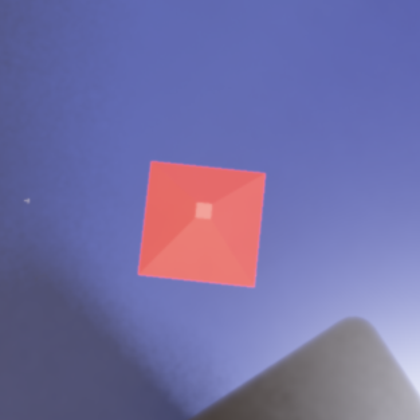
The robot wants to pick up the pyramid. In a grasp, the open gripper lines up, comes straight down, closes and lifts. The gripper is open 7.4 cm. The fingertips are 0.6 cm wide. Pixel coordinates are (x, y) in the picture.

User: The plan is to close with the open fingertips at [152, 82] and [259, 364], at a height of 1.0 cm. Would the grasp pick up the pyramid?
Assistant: No.
